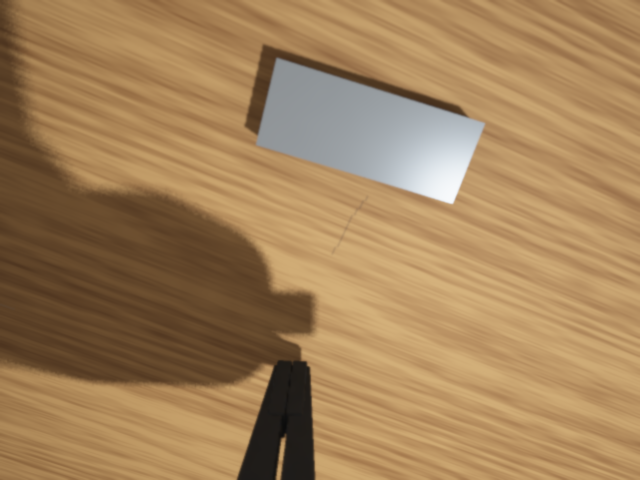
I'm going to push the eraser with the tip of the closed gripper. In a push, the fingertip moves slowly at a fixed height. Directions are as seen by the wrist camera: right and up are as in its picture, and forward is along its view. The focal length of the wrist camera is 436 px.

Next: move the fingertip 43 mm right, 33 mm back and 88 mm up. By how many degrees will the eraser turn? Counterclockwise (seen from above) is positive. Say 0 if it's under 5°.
54

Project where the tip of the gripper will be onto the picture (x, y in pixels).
[446, 76]

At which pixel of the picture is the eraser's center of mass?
[367, 131]
